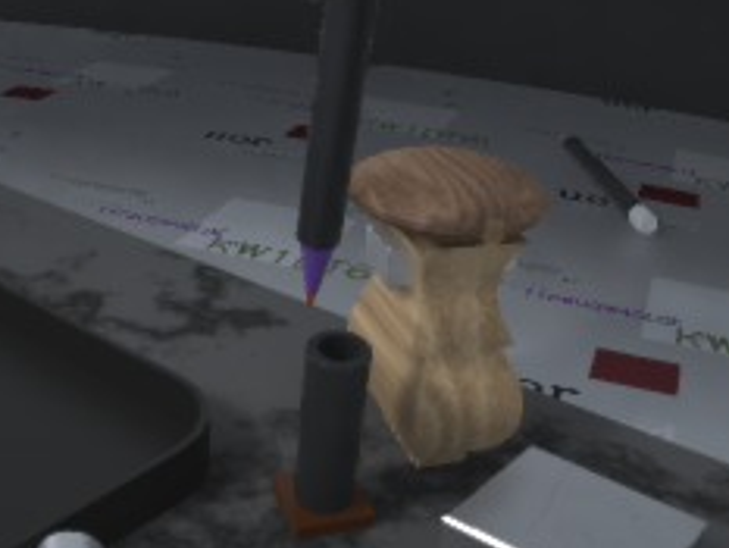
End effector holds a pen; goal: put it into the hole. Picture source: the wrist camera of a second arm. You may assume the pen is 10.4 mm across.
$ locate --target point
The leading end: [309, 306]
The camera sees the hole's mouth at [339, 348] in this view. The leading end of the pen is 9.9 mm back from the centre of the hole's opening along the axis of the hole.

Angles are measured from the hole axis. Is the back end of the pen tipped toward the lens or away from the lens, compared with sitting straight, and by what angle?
Toward the lens, 7°

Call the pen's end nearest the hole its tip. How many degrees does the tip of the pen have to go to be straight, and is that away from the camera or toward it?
7°, toward the camera

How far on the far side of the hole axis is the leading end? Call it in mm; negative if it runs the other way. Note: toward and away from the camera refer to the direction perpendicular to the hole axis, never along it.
1.9

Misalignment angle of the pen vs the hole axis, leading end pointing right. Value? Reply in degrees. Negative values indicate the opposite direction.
-2

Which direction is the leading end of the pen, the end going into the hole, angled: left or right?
left
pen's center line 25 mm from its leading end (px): [320, 222]
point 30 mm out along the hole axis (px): [350, 241]
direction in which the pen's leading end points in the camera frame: [-0.14, 0.76, 0.64]
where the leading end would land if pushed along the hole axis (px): [306, 340]
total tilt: 7 degrees
